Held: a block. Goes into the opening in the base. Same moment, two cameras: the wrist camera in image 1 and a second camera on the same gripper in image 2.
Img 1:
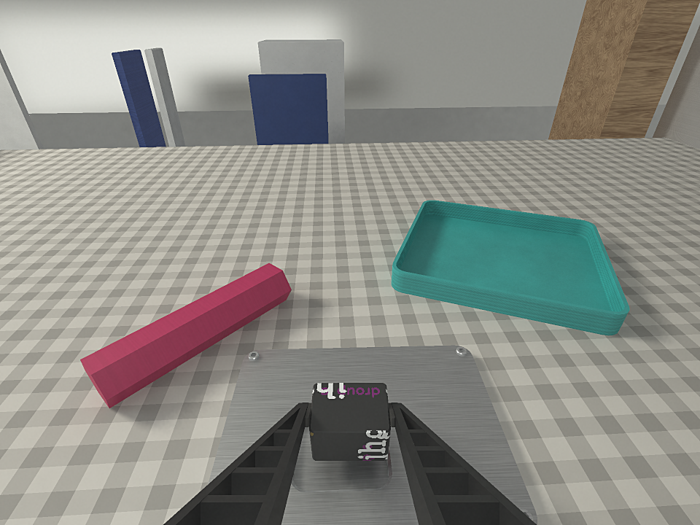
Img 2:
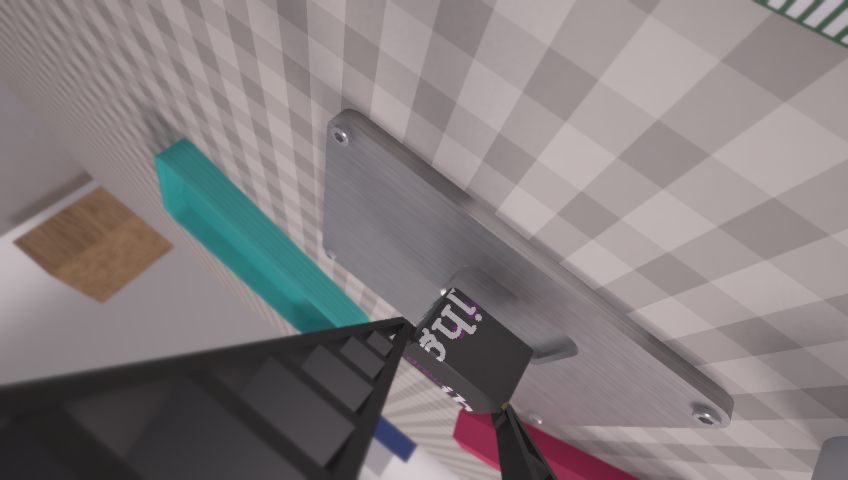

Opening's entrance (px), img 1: (341, 450)
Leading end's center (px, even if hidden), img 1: (350, 434)
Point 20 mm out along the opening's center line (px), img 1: (340, 421)
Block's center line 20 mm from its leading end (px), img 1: (349, 405)
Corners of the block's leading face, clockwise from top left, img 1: (317, 412), (383, 412), (387, 460), (313, 460)
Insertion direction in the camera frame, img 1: [0.00, 0.84, 0.54]
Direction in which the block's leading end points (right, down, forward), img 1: [0.00, 0.83, 0.55]
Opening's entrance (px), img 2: (502, 318)
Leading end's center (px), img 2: (479, 326)
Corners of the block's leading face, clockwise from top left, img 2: (432, 305), (454, 286), (535, 350), (501, 360)
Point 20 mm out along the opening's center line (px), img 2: (469, 372)
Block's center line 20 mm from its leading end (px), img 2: (446, 379)
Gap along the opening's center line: 5.1 mm
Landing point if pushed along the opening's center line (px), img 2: (487, 313)
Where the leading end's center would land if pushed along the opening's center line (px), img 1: (350, 441)
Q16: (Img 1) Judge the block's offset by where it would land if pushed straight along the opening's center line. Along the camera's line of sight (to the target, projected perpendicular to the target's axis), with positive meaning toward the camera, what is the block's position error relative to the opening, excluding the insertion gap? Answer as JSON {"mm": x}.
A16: {"mm": -3.7}
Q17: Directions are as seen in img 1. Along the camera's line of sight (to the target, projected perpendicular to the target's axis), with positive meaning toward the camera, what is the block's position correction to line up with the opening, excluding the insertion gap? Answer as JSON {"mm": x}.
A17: {"mm": 3.7}
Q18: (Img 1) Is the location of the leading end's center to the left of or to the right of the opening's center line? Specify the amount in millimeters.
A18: Right, 4.0 mm
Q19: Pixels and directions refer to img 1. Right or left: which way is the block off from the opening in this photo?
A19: It's off to the right.
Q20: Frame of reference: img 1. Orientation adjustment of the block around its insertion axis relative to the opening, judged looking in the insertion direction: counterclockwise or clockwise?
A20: counterclockwise
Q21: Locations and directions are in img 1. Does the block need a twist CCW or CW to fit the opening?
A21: It needs a 2° twist CCW.
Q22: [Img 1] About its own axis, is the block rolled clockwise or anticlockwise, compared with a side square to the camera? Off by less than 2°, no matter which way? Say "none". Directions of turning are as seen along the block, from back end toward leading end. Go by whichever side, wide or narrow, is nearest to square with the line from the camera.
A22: none
